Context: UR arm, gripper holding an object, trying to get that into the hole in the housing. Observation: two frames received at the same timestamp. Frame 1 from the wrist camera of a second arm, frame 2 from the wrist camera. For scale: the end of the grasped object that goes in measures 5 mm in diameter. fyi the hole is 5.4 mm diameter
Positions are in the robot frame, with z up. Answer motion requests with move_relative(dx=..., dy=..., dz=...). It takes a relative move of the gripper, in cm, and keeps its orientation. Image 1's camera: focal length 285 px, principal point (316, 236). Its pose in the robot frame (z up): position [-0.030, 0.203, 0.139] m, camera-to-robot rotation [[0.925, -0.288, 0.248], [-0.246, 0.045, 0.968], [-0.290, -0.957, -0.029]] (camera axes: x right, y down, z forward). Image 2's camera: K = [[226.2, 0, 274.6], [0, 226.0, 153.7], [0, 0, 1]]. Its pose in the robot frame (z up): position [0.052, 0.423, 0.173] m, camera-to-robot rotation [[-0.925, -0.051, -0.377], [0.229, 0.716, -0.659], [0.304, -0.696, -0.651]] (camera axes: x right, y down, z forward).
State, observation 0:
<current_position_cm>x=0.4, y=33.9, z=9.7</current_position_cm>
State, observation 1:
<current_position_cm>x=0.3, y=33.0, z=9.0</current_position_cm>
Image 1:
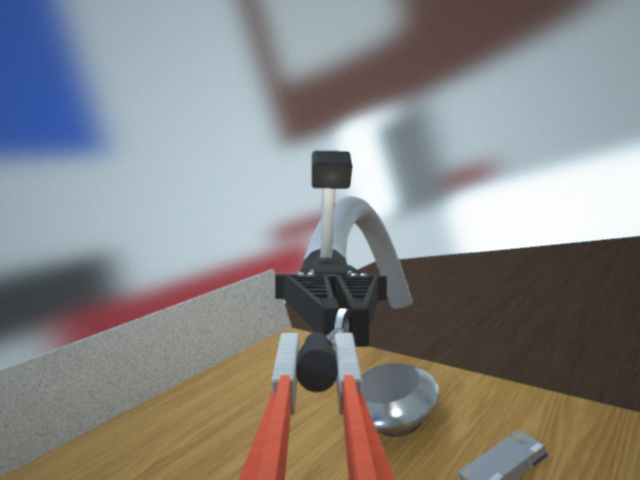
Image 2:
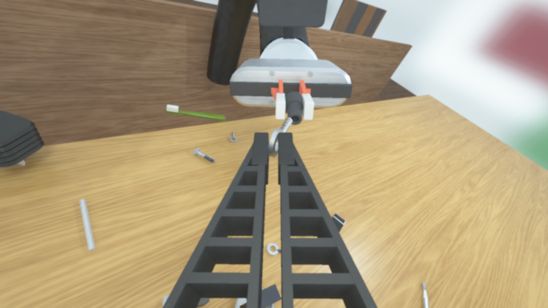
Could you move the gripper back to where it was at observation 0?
move_relative(dx=0.1, dy=0.9, dz=0.7)

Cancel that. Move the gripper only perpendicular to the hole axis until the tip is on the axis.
move_relative(dx=-0.4, dy=0.1, dz=0.1)
